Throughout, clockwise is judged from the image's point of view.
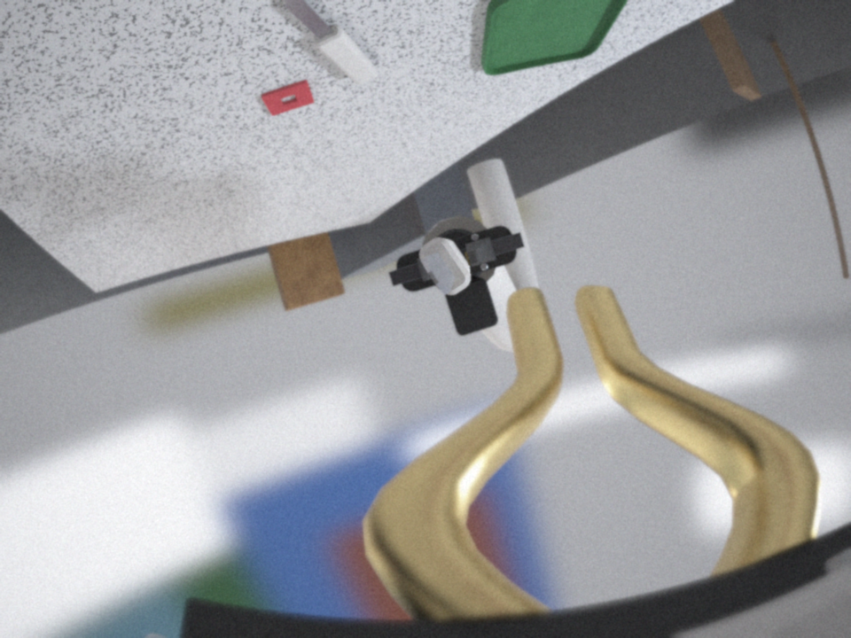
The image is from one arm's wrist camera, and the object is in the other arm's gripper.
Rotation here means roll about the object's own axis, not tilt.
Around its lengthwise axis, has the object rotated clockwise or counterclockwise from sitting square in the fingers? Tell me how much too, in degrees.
counterclockwise, 18 degrees
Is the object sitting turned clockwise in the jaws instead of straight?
no
